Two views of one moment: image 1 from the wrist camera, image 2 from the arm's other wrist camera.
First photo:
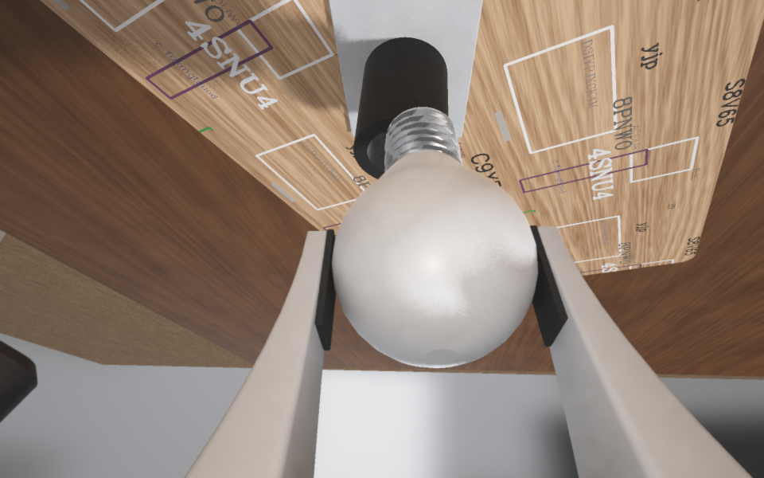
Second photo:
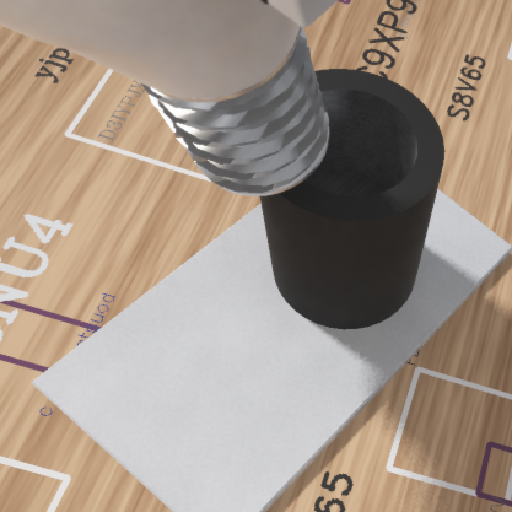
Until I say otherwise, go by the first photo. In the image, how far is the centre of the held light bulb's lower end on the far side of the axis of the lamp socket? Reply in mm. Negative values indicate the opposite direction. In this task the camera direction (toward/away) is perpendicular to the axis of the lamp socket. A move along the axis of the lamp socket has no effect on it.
-16

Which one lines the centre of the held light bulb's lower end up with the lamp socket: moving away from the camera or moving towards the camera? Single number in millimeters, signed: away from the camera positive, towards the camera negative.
16

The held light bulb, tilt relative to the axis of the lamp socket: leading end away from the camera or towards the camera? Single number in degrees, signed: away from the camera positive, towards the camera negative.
11

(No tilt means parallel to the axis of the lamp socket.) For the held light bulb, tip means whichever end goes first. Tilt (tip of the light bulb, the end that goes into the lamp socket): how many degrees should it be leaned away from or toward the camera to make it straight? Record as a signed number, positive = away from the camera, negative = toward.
-11°

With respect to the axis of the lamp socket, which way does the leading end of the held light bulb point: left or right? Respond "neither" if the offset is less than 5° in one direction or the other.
neither

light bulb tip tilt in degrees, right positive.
-4
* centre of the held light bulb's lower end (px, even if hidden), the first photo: (420, 137)
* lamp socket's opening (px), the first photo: (401, 154)
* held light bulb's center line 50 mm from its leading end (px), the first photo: (430, 242)
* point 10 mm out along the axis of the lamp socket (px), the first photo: (400, 173)
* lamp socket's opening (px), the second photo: (350, 140)
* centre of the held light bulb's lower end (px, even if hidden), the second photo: (262, 138)
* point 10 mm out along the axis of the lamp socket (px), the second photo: (351, 102)
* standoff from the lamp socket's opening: 6 mm
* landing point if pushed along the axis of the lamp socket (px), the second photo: (265, 161)
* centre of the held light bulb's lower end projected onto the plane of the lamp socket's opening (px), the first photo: (420, 125)

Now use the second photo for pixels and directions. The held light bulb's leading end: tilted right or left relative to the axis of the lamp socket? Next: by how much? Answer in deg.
right, 11°

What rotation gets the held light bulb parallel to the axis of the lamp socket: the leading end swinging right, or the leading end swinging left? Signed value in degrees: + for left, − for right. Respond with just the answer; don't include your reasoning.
11

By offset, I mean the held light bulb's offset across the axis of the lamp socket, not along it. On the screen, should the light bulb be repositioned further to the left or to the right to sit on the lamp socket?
It should be repositioned further to the right.

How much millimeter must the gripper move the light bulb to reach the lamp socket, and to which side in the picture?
16 mm to the right
